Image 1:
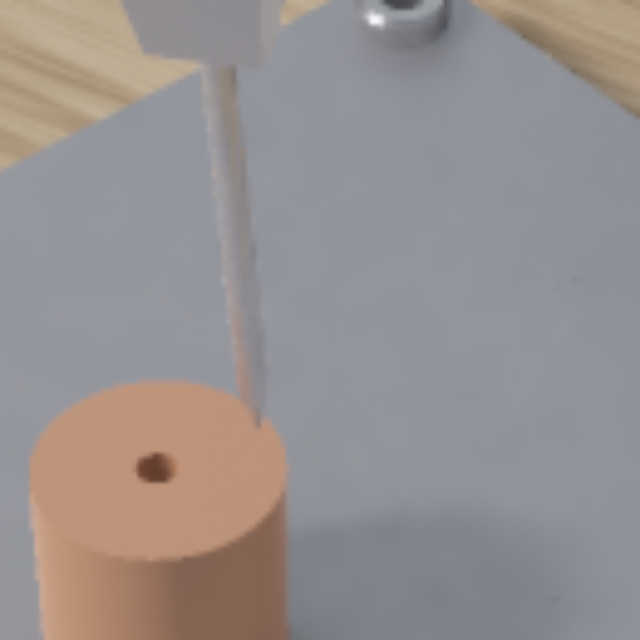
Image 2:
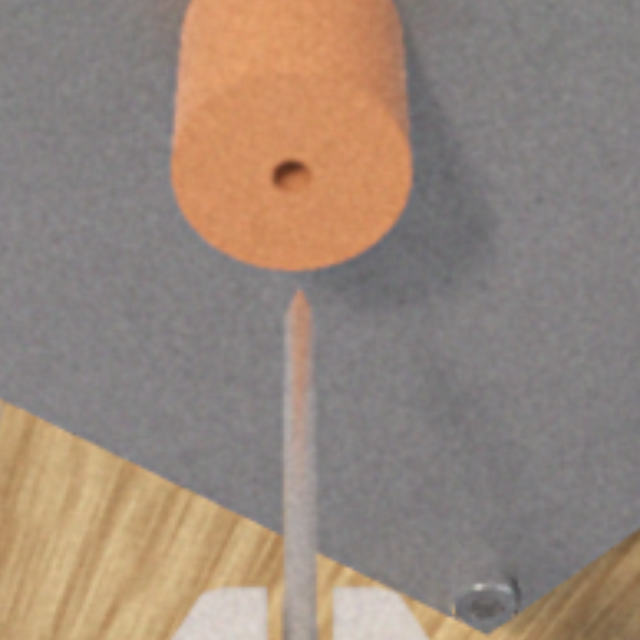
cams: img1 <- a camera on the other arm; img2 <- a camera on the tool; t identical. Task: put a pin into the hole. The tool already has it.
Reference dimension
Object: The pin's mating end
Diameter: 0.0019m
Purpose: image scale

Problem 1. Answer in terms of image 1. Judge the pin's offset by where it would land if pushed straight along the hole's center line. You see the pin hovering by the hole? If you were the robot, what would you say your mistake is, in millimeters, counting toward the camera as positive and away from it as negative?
+1 mm

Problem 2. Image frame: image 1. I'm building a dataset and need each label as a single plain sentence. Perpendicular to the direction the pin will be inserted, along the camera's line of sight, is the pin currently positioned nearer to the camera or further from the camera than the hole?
It is positioned nearer to the camera.

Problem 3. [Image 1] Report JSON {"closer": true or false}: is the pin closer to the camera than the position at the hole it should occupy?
{"closer": true}

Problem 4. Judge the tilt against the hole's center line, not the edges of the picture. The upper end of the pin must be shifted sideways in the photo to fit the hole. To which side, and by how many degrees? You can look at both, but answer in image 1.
Right, 4°

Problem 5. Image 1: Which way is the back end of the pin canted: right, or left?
It's canted left.

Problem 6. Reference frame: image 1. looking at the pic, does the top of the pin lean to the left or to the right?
left

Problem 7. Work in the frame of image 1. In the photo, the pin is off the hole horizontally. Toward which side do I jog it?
The left side

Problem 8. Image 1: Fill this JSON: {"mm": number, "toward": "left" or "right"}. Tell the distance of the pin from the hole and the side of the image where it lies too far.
{"mm": 6, "toward": "right"}
